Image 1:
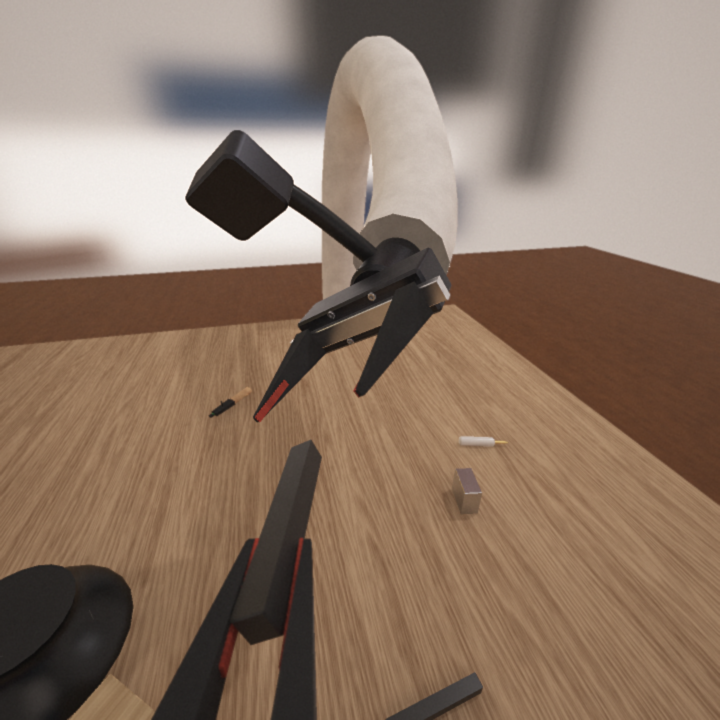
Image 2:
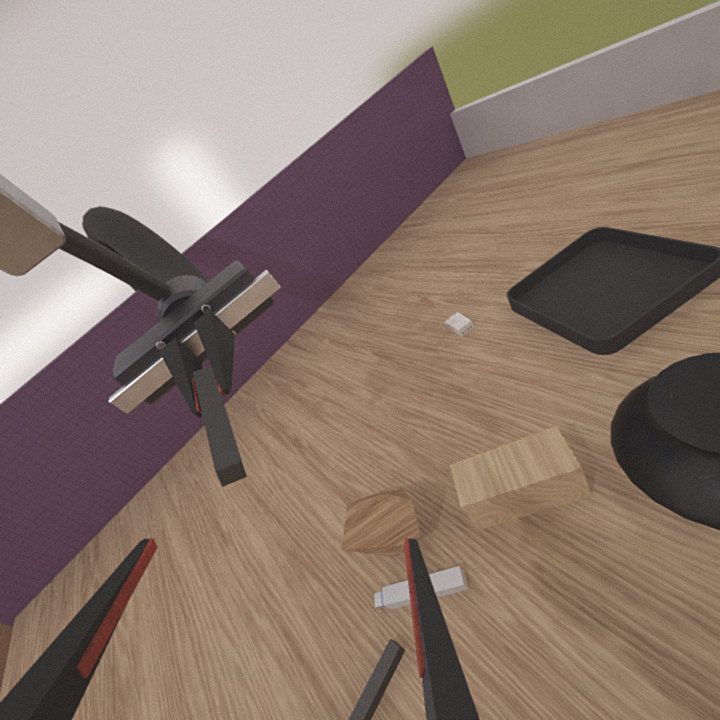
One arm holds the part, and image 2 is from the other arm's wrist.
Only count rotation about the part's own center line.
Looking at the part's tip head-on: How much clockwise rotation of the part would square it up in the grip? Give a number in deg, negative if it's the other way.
-26
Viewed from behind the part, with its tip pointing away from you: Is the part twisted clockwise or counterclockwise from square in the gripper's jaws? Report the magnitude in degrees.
counterclockwise, 26°
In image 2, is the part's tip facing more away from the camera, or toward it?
toward
